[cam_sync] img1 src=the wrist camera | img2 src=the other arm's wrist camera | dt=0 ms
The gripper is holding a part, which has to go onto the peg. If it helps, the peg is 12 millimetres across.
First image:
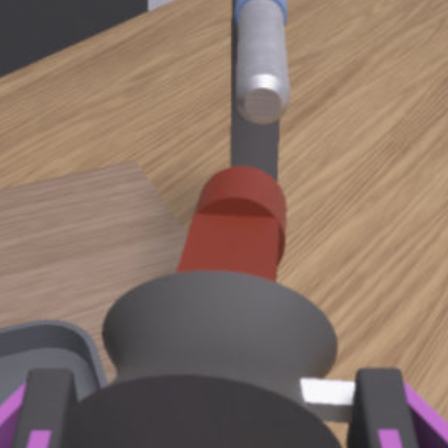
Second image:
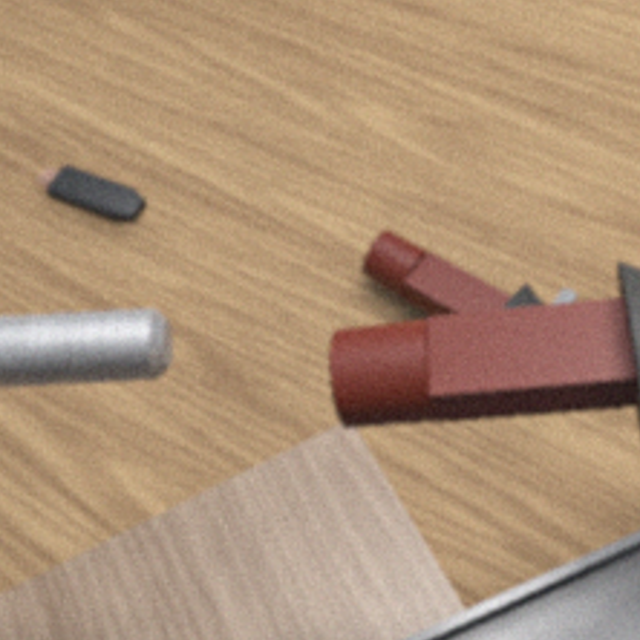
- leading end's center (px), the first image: (242, 207)
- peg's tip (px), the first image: (262, 103)
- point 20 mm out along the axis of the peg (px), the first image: (264, 150)
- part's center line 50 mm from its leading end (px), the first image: (216, 352)
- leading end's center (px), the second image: (341, 378)
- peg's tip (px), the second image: (168, 343)
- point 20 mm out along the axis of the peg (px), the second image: (287, 337)
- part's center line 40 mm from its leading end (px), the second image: (582, 356)
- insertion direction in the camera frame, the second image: [-1.00, 0.05, 0.03]
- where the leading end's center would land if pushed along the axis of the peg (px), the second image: (175, 387)
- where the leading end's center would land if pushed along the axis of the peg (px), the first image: (243, 134)
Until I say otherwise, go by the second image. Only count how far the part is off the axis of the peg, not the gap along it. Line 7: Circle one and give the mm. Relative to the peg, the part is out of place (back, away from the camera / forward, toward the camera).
Back, away from the camera, 4.7 mm
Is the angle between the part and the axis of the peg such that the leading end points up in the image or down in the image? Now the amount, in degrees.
down, 3°
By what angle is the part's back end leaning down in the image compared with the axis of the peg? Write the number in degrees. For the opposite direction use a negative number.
-3
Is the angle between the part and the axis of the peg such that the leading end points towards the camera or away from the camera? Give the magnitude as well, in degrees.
away, 11°
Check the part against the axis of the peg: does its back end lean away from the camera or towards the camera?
towards
